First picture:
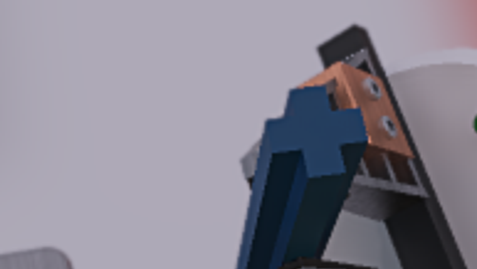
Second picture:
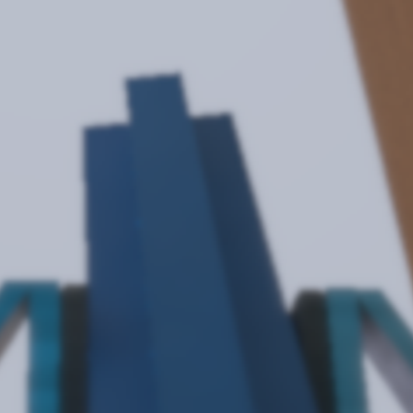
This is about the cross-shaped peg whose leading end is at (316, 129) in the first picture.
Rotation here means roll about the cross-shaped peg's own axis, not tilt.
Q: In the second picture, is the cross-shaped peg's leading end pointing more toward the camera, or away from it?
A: Away

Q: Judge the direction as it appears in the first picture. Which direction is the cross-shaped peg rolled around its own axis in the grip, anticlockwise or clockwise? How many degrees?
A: Clockwise, 7.4 degrees

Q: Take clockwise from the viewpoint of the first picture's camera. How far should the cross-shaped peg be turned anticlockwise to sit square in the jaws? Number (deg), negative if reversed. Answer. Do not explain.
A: 7.4
